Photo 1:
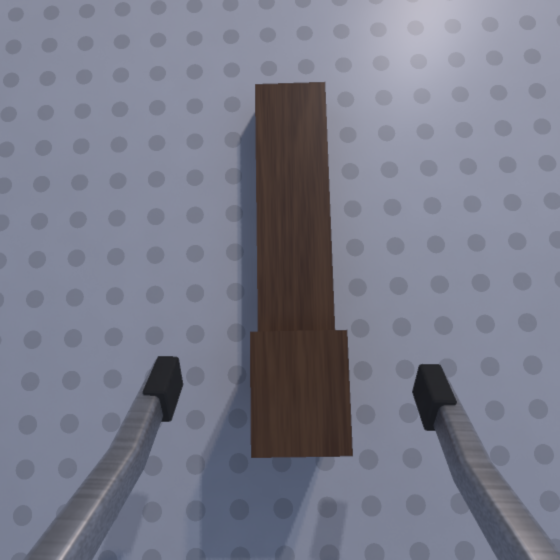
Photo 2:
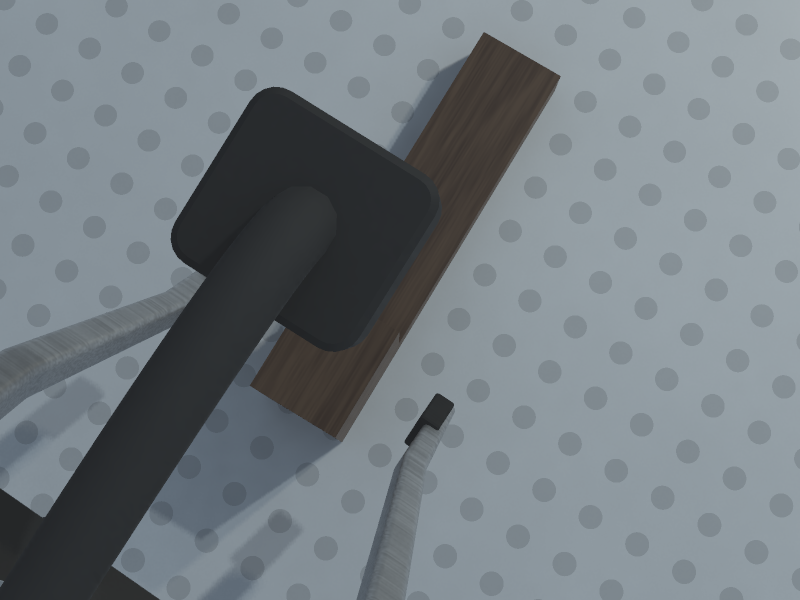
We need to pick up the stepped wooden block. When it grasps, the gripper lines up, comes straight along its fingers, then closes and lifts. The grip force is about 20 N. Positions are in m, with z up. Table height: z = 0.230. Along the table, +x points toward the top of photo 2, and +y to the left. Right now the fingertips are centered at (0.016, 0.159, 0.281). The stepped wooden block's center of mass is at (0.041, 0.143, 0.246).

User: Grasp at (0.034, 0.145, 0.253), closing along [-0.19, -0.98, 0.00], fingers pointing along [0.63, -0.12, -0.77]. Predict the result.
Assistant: It's held firmly, and lifts cleanly.
